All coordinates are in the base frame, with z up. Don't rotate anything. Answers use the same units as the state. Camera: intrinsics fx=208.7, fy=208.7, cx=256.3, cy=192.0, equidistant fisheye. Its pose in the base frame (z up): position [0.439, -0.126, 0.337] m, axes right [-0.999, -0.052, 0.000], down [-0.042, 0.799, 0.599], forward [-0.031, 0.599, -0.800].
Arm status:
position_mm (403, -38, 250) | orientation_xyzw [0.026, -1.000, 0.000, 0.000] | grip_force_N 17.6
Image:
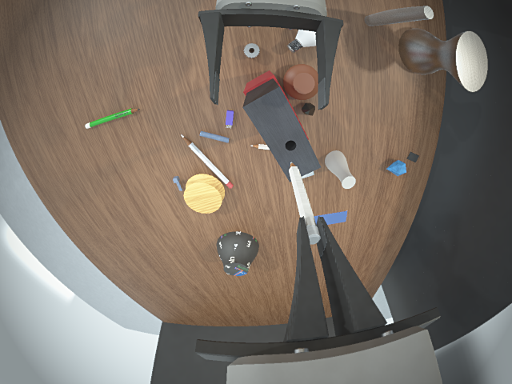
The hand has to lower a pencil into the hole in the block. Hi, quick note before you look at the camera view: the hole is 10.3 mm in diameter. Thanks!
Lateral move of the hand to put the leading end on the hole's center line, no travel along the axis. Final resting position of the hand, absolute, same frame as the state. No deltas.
(404, -51, 250)
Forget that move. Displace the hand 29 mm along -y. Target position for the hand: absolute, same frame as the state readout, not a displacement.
(403, -67, 250)
